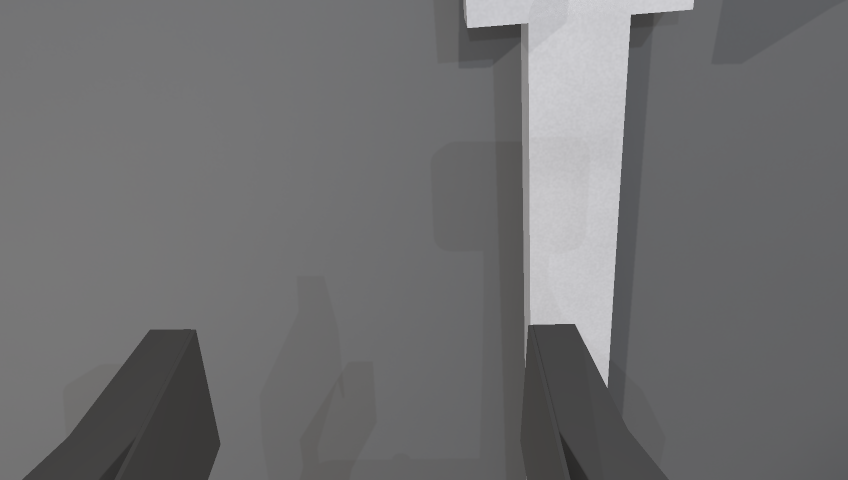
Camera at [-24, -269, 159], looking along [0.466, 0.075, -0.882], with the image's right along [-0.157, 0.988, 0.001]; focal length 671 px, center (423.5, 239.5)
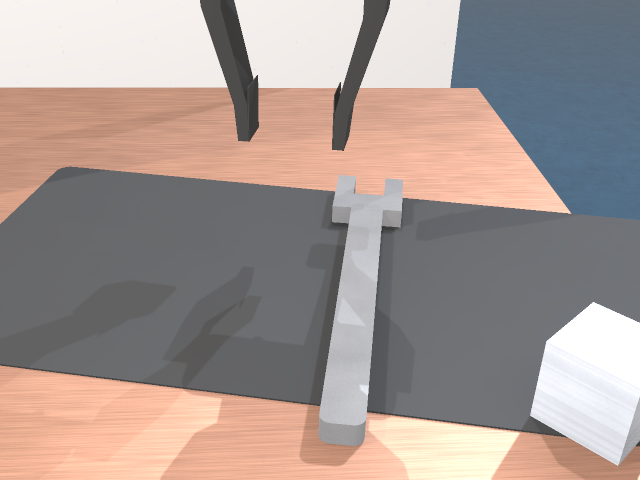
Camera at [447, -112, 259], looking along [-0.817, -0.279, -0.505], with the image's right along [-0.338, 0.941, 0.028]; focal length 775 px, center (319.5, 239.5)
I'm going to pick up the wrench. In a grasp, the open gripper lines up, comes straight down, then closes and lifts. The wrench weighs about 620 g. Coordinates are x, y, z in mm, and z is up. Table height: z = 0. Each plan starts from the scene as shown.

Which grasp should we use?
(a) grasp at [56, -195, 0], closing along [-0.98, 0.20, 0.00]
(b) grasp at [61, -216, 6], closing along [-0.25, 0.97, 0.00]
(b)
